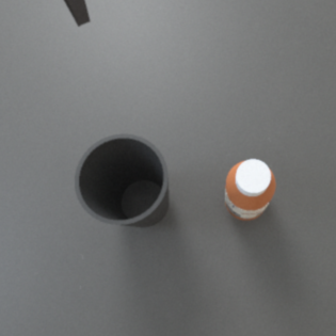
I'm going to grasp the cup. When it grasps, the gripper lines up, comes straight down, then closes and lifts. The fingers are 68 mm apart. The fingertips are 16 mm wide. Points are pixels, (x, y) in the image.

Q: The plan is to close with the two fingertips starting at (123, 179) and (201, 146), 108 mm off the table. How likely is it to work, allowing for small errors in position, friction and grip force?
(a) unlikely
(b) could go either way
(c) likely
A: b
